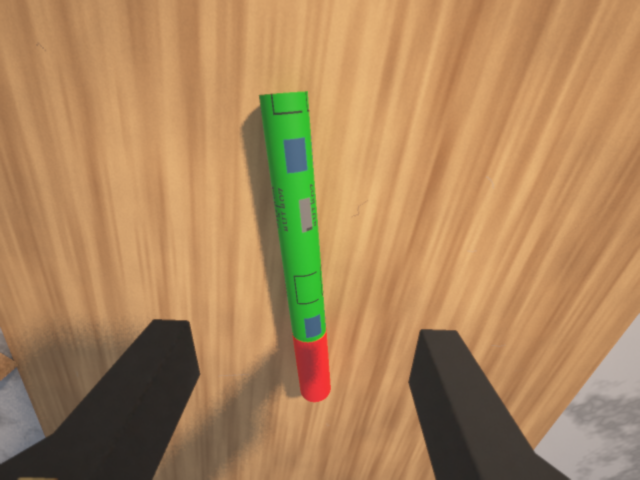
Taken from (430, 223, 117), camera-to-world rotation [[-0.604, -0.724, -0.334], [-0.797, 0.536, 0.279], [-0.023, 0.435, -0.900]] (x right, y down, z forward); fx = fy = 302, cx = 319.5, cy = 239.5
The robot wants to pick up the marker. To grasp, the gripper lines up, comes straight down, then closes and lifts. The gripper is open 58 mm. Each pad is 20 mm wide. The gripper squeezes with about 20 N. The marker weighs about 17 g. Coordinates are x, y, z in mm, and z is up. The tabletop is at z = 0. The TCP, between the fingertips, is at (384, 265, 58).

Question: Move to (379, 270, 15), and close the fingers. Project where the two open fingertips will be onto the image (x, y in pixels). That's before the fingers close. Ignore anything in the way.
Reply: (238, 280) and (381, 285)

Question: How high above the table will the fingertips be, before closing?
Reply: 15 mm

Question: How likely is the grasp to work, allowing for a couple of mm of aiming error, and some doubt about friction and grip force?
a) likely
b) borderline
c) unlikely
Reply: c
